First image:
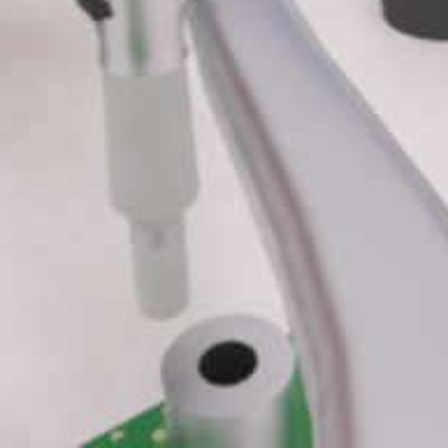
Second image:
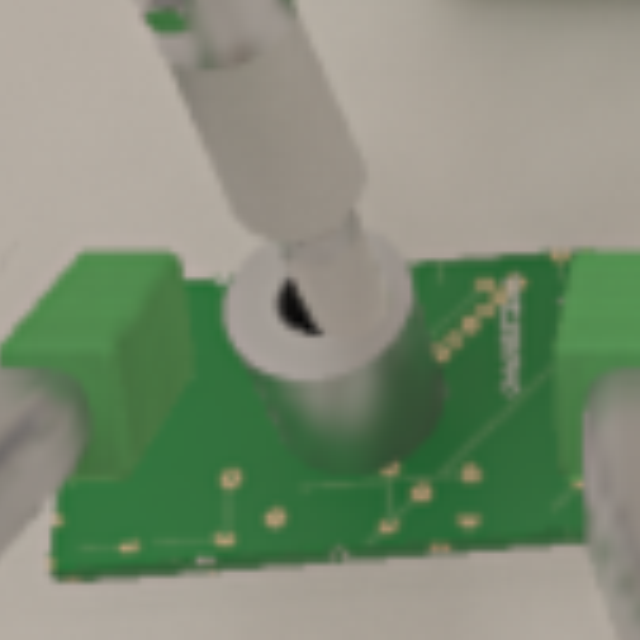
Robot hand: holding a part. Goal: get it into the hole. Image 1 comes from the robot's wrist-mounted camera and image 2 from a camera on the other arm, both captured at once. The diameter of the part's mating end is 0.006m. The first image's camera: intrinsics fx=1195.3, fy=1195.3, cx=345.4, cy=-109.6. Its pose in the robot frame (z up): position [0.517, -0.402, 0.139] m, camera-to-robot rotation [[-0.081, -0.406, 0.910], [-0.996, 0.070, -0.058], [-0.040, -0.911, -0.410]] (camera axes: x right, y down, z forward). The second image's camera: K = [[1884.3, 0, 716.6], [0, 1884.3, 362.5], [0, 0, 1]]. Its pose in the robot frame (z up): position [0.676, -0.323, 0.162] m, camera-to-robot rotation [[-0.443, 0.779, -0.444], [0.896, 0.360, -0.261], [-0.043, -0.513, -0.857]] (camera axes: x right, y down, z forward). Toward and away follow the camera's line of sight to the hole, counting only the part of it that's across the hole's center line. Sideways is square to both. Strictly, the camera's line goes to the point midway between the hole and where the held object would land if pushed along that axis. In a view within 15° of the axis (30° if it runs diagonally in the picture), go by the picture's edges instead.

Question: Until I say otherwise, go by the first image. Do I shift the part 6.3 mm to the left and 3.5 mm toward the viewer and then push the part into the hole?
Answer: No. That move goes the wrong way. Tilt the part's upper end 2° to the left, pivoting on its lower end. Shift the part 6.3 mm to the right and 3.5 mm toward the viewer. Then guide it straight in.
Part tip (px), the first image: (163, 301)
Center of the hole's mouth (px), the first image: (228, 363)
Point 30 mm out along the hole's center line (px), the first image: (204, 143)
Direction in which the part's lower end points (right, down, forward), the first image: [0.00, 0.91, 0.41]
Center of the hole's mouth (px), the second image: (318, 299)
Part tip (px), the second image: (351, 306)
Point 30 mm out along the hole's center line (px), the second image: (217, 55)
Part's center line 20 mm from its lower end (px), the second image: (278, 140)
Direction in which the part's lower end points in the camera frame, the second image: [0.08, 0.53, 0.85]
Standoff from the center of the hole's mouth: 7.1 mm
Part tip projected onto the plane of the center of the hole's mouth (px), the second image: (370, 355)
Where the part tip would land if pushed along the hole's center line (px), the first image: (169, 350)
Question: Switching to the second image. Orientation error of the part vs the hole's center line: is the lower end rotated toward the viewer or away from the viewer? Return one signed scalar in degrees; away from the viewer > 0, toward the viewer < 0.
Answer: -2
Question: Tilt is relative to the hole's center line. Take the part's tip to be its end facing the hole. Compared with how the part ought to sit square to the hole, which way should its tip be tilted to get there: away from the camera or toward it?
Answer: Away from the camera
